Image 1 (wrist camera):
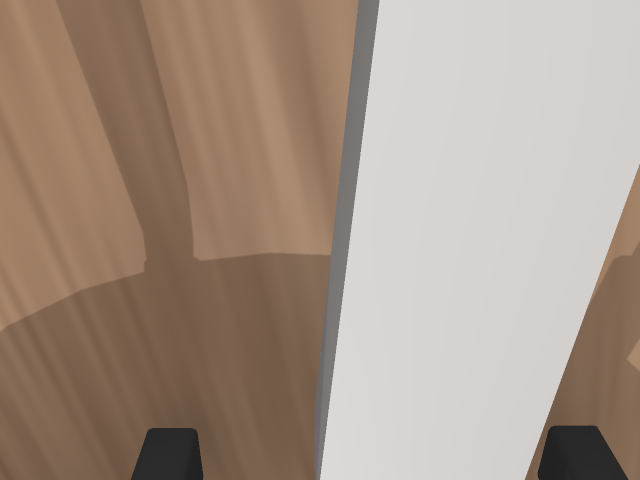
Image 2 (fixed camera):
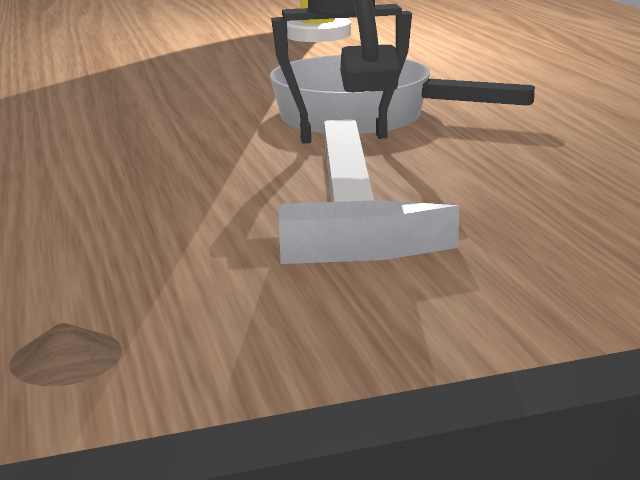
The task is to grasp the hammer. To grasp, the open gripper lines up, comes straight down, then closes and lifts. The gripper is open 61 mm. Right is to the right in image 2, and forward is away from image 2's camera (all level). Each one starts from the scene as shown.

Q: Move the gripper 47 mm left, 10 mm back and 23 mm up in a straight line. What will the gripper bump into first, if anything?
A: The hammer

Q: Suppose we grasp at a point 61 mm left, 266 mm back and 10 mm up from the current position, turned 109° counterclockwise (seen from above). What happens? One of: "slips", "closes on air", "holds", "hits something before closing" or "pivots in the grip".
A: closes on air

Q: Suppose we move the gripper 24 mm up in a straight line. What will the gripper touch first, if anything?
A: Nothing

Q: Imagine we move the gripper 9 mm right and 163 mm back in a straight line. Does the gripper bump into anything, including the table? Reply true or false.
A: false

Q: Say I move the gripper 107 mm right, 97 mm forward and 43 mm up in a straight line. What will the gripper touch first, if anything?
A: The pan
